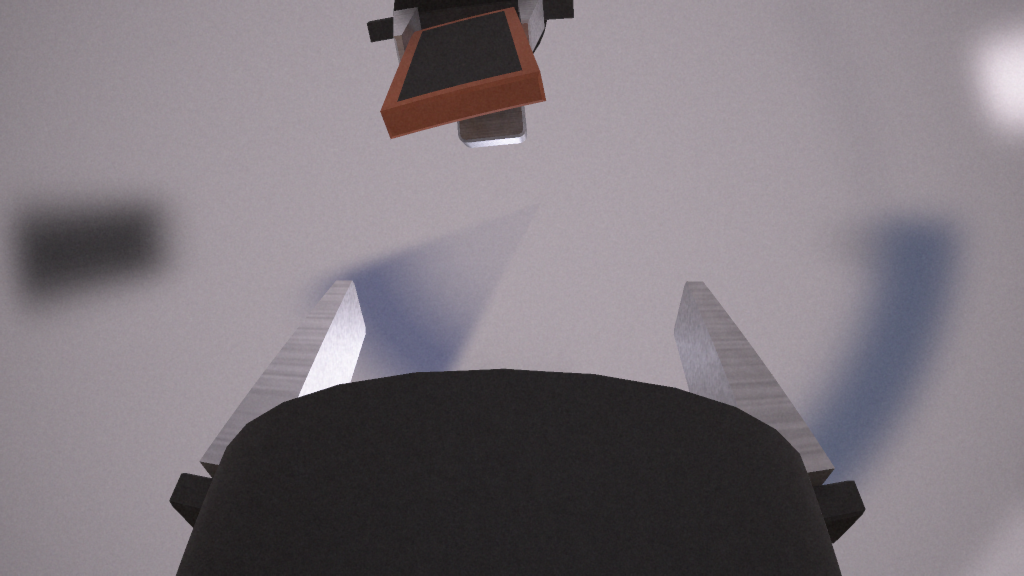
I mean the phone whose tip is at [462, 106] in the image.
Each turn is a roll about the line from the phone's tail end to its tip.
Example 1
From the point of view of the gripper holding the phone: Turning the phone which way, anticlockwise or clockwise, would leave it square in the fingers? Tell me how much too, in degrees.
7° anticlockwise
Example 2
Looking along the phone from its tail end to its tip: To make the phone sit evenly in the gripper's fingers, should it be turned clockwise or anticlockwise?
Anticlockwise
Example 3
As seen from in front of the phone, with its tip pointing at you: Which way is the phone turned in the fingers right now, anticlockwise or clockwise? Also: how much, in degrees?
7° anticlockwise
